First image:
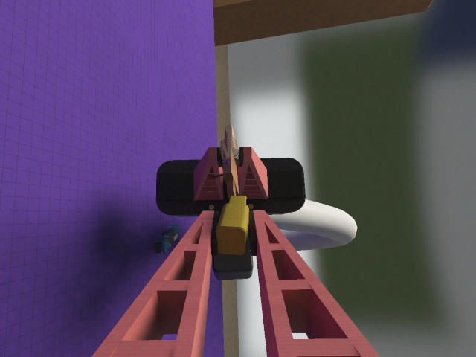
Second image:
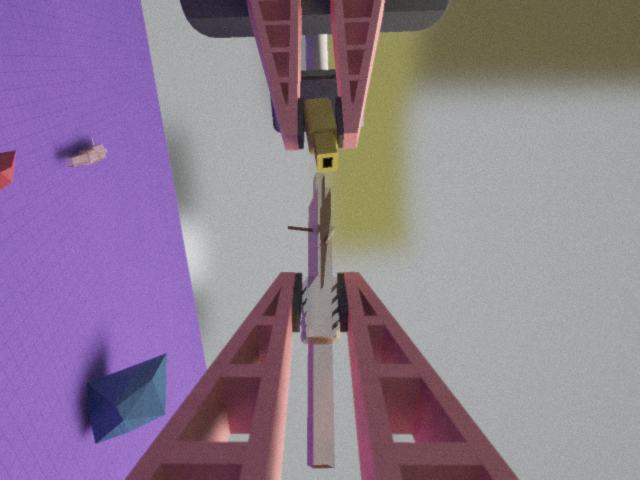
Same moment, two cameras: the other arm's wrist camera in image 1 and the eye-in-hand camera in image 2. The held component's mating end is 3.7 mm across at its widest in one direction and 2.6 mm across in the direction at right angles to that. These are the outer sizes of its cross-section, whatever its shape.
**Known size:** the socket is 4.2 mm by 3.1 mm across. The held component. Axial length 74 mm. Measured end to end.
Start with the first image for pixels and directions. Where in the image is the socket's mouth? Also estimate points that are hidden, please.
(238, 204)
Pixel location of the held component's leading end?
(231, 195)
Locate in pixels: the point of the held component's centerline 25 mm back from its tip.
(230, 166)
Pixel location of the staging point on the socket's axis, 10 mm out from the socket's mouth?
(240, 193)
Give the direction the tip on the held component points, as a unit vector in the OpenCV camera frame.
[0.02, 0.51, -0.86]
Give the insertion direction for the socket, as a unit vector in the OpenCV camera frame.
[-0.11, 0.39, -0.91]
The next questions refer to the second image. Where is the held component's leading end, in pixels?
(318, 175)
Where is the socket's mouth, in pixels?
(327, 162)
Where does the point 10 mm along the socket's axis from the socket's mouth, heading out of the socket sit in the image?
(332, 187)
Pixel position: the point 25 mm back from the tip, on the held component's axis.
(319, 252)
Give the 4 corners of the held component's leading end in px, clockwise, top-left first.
(316, 171), (324, 172), (321, 180), (313, 178)
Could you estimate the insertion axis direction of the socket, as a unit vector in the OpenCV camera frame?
[-0.12, -0.84, 0.54]
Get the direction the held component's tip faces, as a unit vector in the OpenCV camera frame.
[0.00, -0.91, 0.42]
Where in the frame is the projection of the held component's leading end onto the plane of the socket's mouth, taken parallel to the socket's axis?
(317, 169)
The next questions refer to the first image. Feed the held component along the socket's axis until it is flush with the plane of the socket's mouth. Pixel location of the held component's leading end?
(230, 198)
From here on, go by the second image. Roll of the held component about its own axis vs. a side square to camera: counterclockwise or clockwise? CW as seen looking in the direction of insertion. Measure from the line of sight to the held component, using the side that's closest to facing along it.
Clockwise
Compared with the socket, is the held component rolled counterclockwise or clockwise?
Clockwise
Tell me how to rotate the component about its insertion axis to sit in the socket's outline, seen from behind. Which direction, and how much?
Counterclockwise, 15 degrees
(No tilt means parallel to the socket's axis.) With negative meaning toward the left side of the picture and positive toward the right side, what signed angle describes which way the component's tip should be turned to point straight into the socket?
-8°
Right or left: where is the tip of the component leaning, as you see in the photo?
right
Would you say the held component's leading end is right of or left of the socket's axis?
Left
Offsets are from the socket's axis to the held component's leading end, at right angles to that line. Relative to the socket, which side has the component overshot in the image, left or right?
Left
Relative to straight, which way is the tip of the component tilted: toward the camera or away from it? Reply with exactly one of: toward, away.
toward
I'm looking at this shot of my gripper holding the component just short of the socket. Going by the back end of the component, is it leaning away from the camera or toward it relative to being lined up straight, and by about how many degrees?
Away from the camera, 6°
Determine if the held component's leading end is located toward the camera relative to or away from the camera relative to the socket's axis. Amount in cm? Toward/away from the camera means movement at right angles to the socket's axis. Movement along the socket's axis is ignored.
0.2 cm away
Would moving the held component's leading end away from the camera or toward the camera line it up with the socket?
Toward
